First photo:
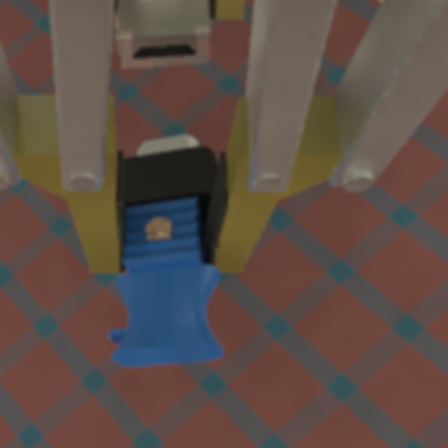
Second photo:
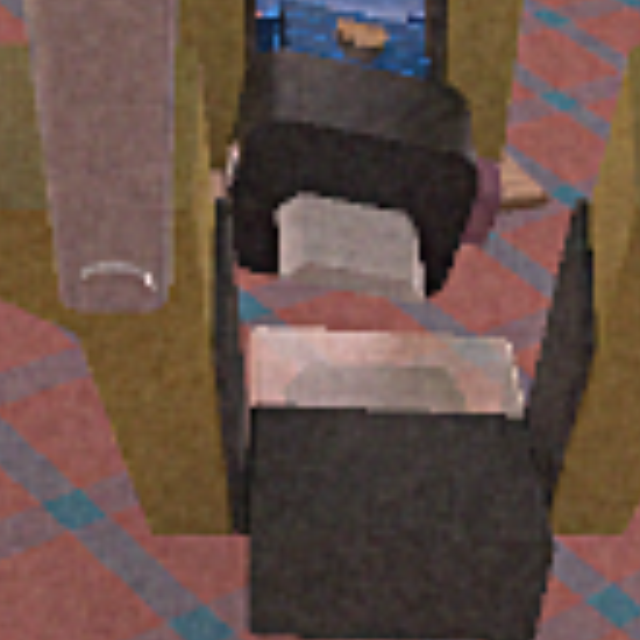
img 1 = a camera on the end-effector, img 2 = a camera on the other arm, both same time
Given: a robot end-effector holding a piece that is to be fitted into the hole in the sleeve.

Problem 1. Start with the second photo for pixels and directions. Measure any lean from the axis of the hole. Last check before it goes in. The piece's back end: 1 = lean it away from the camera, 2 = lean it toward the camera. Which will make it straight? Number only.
1

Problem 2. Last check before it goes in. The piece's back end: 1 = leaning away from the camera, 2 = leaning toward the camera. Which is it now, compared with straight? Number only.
2

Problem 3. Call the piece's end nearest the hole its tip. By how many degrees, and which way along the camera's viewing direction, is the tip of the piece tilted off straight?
7.0° away from the camera

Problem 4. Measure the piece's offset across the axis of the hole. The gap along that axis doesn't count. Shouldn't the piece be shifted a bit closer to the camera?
Yes

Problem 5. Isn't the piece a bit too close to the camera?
No

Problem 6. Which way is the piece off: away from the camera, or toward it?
away

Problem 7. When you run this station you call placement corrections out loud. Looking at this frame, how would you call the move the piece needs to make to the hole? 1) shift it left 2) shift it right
2

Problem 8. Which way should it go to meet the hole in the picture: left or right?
Right

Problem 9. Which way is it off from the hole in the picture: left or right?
Left
